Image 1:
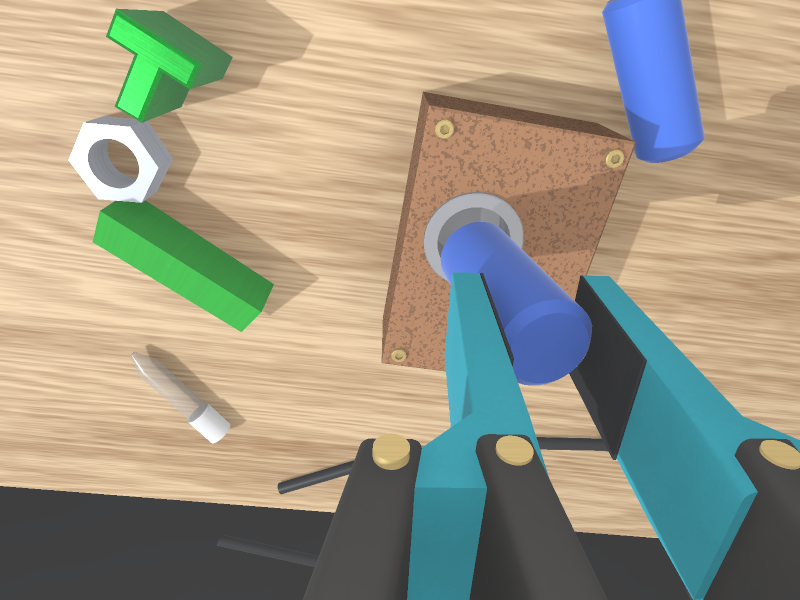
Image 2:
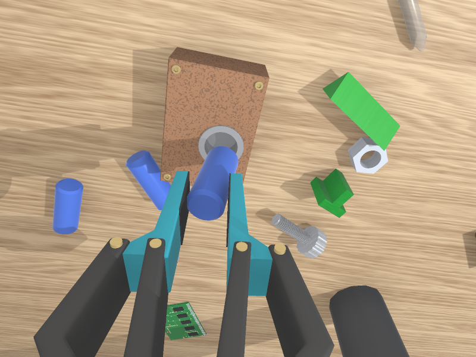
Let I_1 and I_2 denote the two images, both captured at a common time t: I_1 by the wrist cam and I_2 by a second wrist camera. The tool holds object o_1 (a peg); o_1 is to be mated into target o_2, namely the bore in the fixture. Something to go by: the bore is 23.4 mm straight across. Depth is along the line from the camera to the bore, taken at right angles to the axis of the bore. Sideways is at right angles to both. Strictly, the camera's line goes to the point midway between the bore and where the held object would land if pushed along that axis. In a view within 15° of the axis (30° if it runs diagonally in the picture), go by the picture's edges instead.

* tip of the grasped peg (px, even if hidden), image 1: (474, 253)
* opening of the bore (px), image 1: (473, 242)
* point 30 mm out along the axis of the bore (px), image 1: (489, 284)
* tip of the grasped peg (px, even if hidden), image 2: (223, 159)
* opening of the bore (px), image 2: (221, 147)
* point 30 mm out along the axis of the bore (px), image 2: (219, 169)
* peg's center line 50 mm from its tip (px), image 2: (205, 205)
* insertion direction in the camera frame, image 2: [-0.01, -0.55, 0.84]
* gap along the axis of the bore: 13.3 mm
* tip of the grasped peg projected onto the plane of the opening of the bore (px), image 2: (223, 149)
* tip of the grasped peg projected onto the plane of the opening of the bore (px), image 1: (468, 237)
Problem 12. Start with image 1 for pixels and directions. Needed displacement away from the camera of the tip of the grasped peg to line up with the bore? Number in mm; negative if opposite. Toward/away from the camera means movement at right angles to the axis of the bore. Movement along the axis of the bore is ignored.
2.3
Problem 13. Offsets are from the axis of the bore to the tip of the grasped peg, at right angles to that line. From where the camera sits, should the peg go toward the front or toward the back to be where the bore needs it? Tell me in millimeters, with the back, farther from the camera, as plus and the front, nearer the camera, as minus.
+2.3 mm
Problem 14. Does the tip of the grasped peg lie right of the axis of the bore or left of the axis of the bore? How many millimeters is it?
left, 1.1 mm
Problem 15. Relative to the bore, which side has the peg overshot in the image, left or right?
Left
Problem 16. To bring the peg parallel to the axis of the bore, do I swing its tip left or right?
right
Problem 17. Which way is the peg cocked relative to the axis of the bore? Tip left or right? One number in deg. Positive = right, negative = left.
-8.7
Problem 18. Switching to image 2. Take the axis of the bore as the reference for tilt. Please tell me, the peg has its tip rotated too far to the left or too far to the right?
Too far to the right.
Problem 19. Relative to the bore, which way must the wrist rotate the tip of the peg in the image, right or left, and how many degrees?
Left, 9.1 degrees
